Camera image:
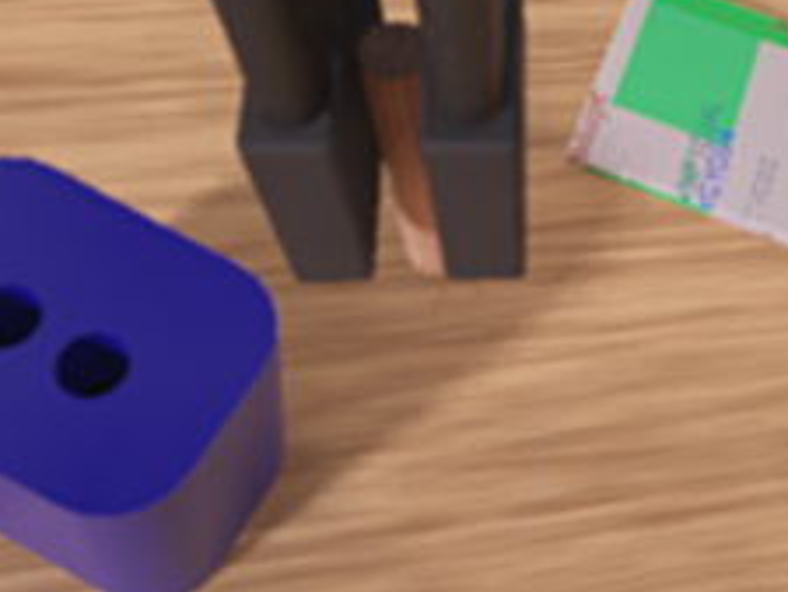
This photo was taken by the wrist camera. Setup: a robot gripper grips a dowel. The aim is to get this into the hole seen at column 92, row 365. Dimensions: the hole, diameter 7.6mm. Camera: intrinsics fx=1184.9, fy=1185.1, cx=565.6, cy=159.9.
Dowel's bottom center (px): (435, 247)
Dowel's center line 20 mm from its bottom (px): (414, 146)
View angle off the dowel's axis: 27 degrees
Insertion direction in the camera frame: [-0.17, 0.54, 0.83]
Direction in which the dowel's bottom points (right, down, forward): [0.00, 0.51, 0.86]
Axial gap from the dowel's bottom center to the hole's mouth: 14.2 mm
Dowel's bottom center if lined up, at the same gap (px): (68, 305)
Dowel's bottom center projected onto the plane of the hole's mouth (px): (424, 307)
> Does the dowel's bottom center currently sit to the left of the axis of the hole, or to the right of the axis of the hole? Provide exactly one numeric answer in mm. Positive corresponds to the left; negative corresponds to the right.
-35.2
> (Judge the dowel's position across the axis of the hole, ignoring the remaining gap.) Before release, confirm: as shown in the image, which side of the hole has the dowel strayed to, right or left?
Right
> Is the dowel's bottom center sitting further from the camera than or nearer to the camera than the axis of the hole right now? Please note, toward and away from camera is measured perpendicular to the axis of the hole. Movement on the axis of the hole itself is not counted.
Further
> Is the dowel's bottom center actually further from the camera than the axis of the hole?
Yes
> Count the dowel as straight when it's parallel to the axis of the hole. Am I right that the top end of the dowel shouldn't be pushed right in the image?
No
